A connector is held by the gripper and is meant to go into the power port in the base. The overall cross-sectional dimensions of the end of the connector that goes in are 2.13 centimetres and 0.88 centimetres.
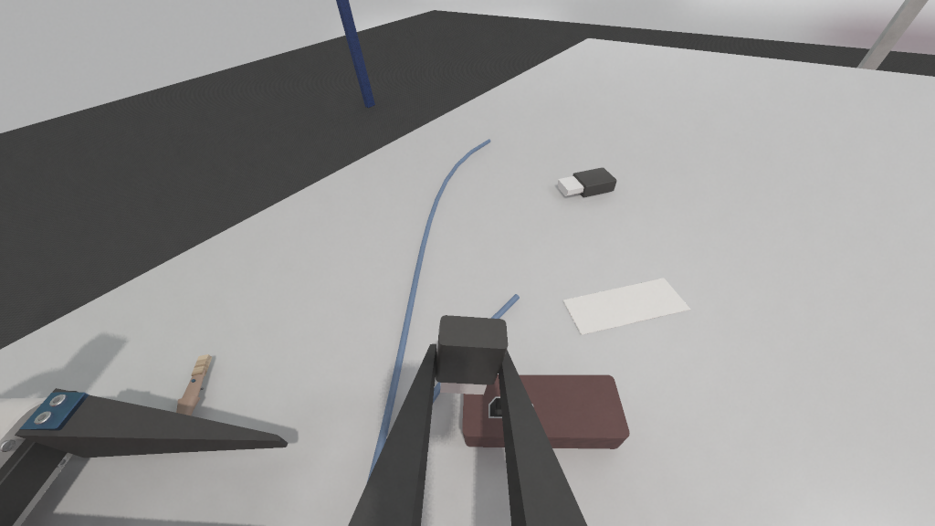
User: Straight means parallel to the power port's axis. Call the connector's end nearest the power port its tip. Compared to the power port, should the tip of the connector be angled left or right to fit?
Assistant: Right.
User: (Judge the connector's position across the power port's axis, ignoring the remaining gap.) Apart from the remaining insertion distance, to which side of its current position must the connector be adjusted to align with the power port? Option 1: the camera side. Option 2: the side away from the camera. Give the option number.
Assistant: 1
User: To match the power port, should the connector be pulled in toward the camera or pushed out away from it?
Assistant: Pulled in
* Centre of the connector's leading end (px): (462, 385)
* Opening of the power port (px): (510, 407)
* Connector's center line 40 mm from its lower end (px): (470, 343)
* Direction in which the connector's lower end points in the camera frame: [-0.10, 0.69, 0.72]
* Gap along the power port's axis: 1.73 cm
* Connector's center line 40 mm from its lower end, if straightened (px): (454, 344)
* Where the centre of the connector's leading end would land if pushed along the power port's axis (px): (464, 398)
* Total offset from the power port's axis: 2.49 cm
